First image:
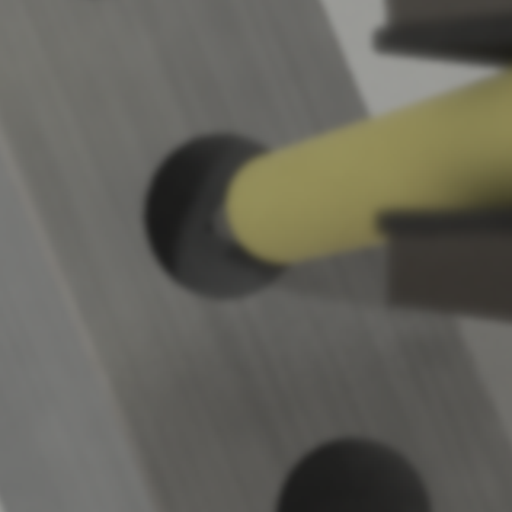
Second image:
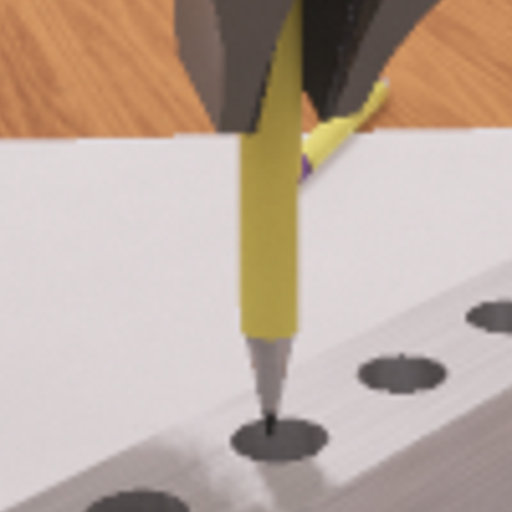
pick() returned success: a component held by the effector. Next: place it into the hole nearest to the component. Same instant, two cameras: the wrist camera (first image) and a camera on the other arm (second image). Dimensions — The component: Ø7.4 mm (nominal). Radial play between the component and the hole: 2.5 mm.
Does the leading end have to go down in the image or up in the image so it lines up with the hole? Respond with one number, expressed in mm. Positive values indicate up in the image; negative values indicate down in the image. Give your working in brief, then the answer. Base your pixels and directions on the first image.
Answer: Leading end at (210, 227), hole at (223, 216)
Gap along the axis ≈ 0.2 mm
Pushed straight in, it lands at (209, 227)
Its miss has a component of 10.7 px down in the image
Scale that way ≈ 13.53 px/mm
Offset = 10.7 / 13.53 = 0.8 mm
Answer: 0.8
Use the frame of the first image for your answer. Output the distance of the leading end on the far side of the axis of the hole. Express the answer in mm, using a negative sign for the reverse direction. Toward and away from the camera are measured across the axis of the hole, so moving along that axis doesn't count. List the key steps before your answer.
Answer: The first image: leading end at (210, 227), hole at (223, 216)
The second image: leading end at (269, 435), hole at (279, 439)
Let g be the gap along the axis, d the offset away from the first image's camera, and s the offset downward in the first image
s ≈ 0.8 mm
In the first image it looks -0.9 mm out along the axis: 0.43 g + 0.9 d = -0.9
In the second image it looks 0.5 mm out along the axis: 0.89 g - 0.41 d - 0.2 s = 0.5
Solving: g = 0.2 mm, d = -1.1 mm
Answer: -1.1
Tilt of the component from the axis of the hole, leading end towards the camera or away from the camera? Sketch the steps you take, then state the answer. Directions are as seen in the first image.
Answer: If it were straight, the component would be seen about 25° from end-on
It's seen about 20° from end-on
Its tail end leans 25 - 20 = 5° towards the camera, so its leading end points away from the camera
Answer: Away
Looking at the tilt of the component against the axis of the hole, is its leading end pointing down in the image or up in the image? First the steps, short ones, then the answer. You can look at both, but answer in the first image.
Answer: Leading end at (210, 227)
30 mm back along its center line: (386, 178)
If it were straight, that would be at (435, 217)
The difference has a component of 41.9 px up in the image
At about 16.69 px/mm, that's 41.9 / 16.69 = 2.5 mm
Its tail end leans asin(2.5 / 30) = 5° that way, so its leading end points down in the image
Answer: Down
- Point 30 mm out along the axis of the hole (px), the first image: (450, 203)
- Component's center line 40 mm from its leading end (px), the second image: (269, 115)
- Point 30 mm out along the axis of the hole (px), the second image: (271, 210)
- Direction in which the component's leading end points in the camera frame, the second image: [-0.01, 0.95, 0.30]
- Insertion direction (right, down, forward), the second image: [0.02, 0.91, 0.41]
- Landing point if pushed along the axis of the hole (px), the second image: (269, 437)
